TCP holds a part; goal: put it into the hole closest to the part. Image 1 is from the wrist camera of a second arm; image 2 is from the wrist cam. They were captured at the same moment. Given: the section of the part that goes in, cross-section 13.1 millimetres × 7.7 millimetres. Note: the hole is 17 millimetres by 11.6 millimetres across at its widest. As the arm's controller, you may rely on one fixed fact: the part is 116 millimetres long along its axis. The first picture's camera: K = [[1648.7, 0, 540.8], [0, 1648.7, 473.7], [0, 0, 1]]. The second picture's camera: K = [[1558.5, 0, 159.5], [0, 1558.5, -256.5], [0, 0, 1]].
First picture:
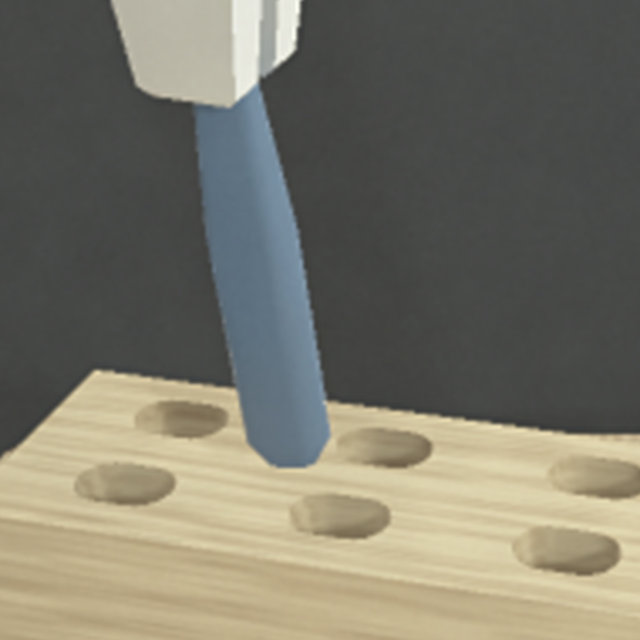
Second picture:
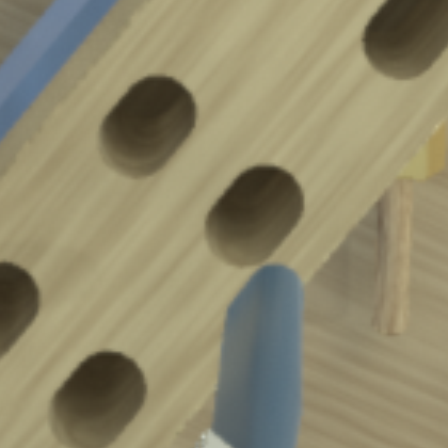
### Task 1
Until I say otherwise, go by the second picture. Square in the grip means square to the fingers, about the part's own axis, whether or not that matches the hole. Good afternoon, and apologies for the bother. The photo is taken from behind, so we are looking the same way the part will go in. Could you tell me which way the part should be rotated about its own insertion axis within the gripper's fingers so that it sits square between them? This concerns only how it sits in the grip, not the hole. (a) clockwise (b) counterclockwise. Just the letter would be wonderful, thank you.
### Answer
a
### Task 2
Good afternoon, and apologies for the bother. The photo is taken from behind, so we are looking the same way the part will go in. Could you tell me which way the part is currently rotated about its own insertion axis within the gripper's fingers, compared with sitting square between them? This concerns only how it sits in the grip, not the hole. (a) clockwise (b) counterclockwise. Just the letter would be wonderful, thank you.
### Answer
b
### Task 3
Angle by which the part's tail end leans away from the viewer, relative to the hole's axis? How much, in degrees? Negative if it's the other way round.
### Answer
3
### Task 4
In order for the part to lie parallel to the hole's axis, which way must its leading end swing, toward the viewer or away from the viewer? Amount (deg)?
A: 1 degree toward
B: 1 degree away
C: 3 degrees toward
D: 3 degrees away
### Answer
D
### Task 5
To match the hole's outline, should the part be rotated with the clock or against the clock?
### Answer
with
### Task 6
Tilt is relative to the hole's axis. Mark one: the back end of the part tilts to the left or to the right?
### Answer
left
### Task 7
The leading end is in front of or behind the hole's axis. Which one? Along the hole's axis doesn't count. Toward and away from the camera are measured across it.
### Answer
behind
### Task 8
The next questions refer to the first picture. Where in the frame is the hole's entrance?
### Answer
(338, 516)
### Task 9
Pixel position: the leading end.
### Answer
(292, 460)
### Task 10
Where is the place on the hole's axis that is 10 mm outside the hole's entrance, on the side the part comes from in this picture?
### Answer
(333, 462)
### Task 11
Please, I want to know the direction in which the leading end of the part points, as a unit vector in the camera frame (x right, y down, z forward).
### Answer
[0.08, 0.85, 0.52]
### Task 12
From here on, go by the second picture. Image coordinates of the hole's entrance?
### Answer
(254, 216)
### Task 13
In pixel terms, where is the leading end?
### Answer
(264, 293)
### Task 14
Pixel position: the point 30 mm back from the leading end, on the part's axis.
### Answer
(257, 395)
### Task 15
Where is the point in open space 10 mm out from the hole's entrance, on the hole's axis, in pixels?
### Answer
(255, 238)
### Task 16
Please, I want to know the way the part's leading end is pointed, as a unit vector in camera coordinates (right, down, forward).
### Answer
[0.09, -0.07, 0.99]
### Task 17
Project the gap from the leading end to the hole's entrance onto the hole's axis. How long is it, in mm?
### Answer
13 mm
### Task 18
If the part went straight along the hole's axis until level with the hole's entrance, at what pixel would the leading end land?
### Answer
(262, 260)
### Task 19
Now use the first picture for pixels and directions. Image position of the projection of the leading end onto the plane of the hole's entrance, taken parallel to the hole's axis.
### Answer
(300, 530)
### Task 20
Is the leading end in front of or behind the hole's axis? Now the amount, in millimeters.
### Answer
in front, 3 mm
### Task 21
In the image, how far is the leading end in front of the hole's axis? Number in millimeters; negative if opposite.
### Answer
3
